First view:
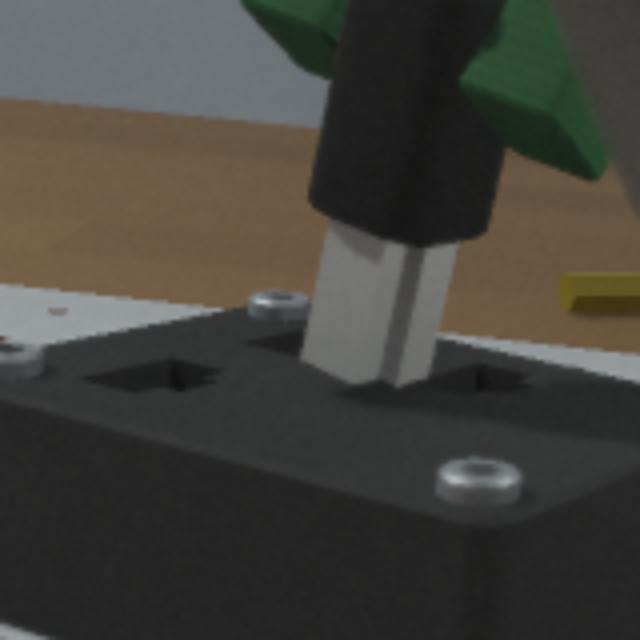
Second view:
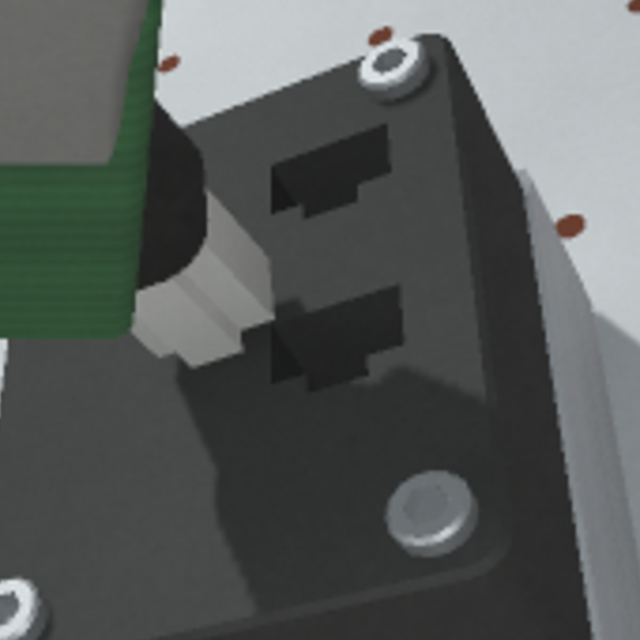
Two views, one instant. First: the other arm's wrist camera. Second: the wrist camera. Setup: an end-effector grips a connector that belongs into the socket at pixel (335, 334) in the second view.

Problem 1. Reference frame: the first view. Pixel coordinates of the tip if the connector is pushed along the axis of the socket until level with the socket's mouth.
(364, 387)
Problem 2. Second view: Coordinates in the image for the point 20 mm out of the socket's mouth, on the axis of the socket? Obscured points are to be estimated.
(233, 179)
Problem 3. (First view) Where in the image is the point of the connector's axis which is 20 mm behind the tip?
(408, 169)
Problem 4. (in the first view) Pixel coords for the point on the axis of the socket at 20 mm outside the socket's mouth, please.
(488, 184)
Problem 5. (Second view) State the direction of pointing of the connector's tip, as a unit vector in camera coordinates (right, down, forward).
[0.54, 0.44, 0.72]
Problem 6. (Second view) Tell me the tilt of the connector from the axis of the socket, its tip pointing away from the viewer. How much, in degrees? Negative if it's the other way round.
9
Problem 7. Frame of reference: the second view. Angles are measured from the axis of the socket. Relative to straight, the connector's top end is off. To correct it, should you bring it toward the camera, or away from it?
away
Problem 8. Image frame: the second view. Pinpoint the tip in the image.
(214, 309)
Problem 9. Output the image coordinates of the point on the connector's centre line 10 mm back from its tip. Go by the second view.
(160, 254)
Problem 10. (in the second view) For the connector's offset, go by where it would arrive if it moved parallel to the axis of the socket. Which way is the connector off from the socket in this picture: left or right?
left
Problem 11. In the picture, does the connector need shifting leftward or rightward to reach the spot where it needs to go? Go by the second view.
It needs shifting rightward.
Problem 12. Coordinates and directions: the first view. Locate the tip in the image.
(366, 363)
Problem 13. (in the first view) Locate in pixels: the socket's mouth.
(472, 379)
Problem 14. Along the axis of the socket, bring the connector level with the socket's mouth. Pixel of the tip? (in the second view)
(226, 325)
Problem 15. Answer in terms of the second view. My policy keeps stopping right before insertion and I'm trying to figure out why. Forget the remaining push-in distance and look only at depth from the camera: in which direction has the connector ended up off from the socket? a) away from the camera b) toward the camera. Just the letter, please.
a
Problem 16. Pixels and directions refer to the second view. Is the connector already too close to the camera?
No
